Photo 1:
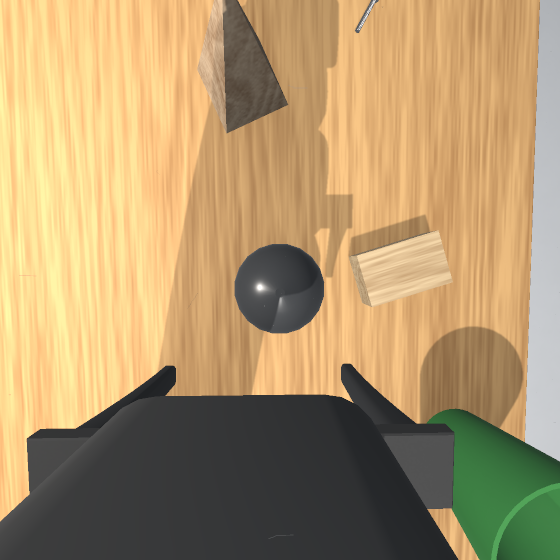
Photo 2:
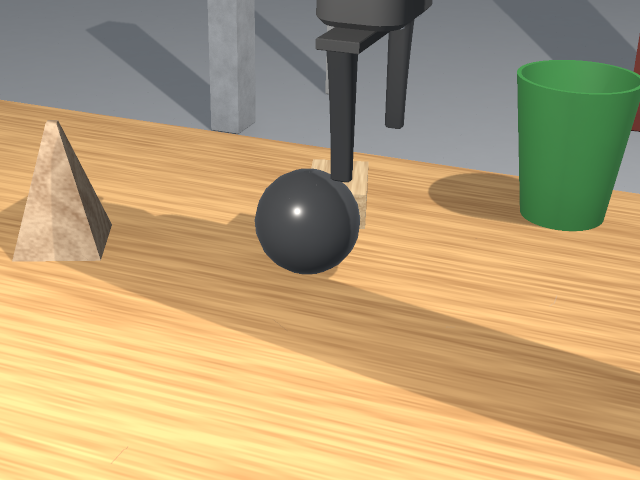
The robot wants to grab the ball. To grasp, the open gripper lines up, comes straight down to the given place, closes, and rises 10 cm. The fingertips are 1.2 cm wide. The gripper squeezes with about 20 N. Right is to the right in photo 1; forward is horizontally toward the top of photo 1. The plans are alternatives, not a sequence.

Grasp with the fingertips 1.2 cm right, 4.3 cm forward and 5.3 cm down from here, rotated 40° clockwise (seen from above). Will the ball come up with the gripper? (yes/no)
yes

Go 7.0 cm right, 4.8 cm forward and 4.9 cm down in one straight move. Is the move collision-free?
No
